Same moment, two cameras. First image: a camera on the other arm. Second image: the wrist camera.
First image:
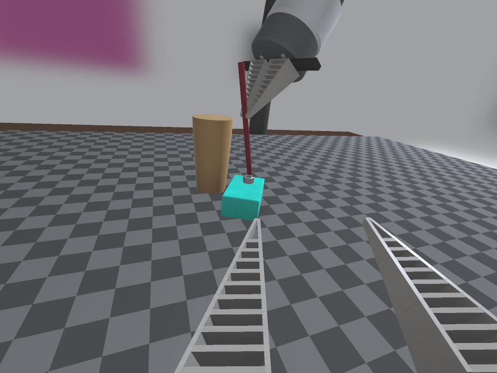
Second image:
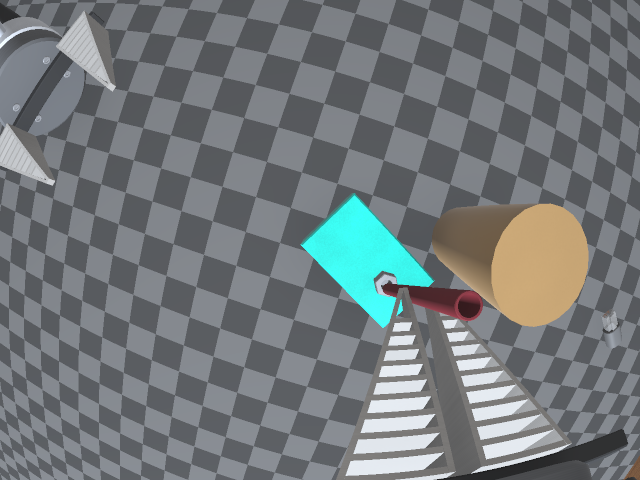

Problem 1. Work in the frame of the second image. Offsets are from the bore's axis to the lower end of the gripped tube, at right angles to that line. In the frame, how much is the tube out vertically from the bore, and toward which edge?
1.0 mm, toward the bottom edge
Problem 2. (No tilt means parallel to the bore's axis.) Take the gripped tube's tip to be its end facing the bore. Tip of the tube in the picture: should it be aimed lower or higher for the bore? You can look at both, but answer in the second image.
higher
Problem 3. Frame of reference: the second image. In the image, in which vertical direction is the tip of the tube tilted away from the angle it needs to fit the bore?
Down
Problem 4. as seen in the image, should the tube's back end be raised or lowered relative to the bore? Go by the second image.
it should be lowered.
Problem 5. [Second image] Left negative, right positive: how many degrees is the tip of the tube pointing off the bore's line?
3°
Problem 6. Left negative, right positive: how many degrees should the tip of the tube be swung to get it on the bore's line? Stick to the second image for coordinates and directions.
-3°
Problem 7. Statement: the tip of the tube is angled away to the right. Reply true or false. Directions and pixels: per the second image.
true
